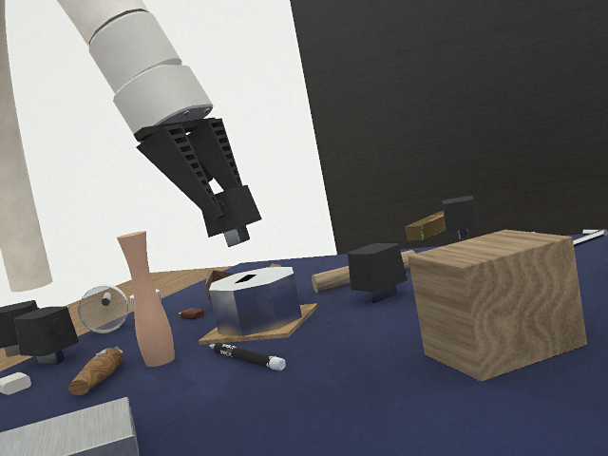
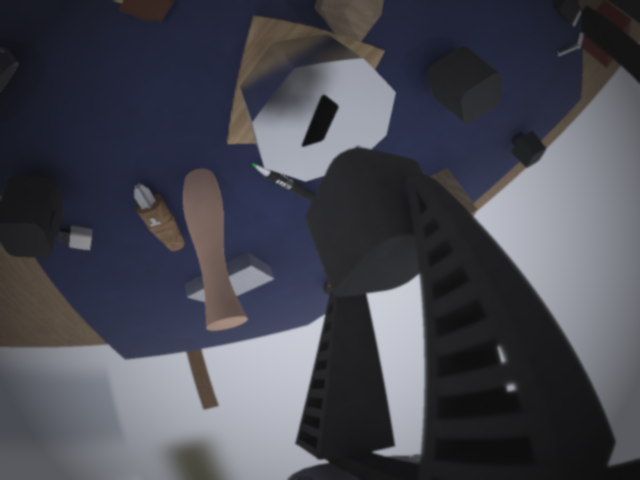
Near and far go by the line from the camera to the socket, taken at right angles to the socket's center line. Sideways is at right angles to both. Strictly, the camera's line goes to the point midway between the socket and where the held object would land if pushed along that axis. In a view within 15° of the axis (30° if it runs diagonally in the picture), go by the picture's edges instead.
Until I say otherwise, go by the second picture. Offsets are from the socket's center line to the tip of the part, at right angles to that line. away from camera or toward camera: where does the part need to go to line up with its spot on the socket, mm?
toward camera, 4.1 mm
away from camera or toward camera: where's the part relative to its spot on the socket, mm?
away from camera, 4.1 mm
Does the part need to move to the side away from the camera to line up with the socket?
No
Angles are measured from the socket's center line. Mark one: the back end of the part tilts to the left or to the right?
left
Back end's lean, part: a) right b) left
b
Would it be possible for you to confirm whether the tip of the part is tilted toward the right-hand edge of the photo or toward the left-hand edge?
It is tilted toward the right-hand edge.
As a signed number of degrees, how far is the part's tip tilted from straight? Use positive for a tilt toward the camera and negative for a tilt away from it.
-8°
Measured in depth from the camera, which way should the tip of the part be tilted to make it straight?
Toward the camera
